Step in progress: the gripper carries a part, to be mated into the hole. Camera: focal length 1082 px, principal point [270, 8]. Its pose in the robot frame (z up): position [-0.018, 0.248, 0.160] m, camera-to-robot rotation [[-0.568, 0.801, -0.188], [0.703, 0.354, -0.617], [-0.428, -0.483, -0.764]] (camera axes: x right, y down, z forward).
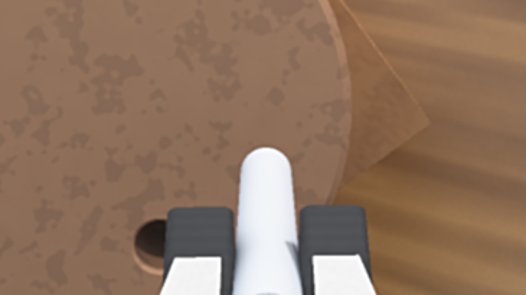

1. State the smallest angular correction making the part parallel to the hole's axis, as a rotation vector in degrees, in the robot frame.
[0, 0, 0]
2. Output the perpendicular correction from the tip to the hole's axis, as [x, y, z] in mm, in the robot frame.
[20.0, -6.9, -1.8]
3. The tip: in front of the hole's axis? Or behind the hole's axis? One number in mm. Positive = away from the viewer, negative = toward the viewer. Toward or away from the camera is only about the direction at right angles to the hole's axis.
-17
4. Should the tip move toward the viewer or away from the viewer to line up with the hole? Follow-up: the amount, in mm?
away, 17 mm
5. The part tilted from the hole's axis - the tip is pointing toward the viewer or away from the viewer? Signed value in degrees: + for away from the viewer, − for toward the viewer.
0
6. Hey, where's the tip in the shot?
[266, 172]
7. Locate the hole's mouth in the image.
[160, 246]
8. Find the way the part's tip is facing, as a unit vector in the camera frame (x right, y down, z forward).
[-0.01, -0.14, 0.99]
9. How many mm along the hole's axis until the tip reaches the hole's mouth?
12 mm
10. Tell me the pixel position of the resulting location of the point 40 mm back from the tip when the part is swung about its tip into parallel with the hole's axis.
[267, 288]
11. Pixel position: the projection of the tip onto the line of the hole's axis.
[152, 276]
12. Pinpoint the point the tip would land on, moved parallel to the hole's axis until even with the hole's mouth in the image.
[265, 149]
